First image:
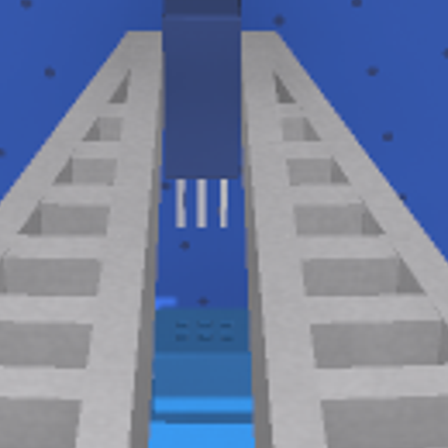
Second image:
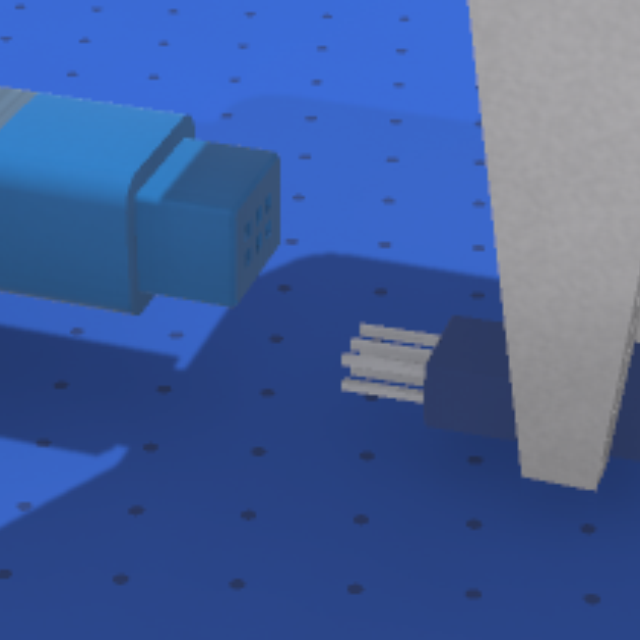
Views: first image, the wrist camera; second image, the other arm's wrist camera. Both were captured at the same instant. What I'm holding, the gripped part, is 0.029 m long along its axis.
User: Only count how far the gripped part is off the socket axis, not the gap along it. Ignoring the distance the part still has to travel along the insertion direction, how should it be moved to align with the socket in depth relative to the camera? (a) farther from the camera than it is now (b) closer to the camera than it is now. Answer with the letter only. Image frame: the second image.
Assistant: b
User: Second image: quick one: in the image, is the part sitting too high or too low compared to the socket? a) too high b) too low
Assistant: b
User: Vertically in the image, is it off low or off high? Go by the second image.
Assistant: Low
